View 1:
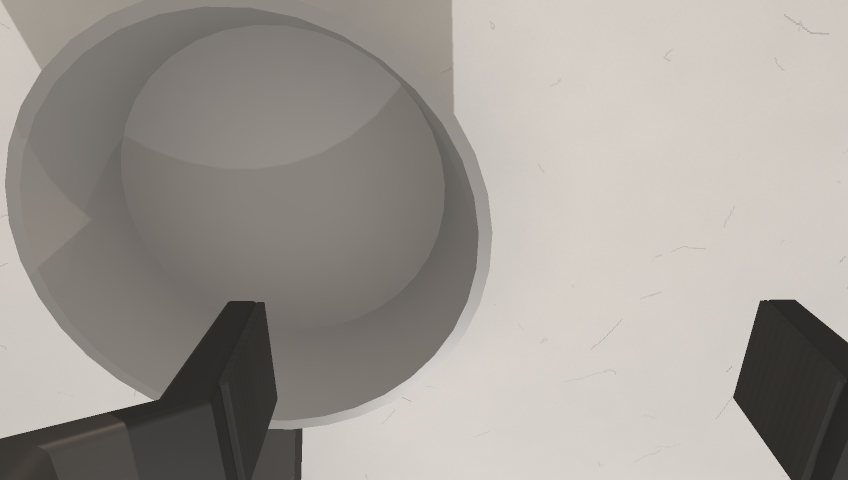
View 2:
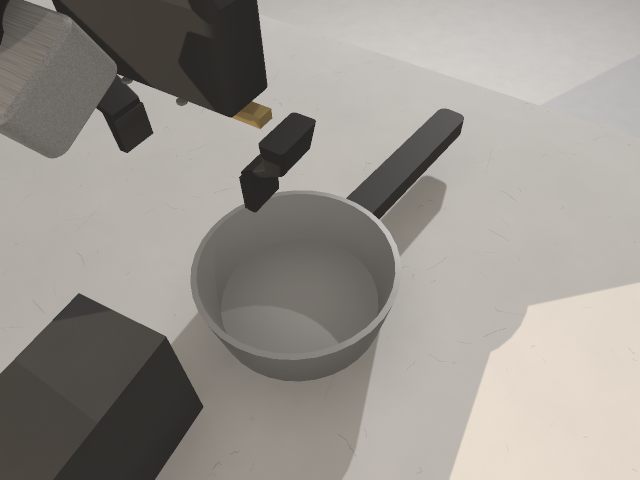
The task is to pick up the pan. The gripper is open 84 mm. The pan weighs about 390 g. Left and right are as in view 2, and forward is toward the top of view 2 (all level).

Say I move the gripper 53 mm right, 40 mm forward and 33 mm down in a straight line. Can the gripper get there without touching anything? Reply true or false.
true
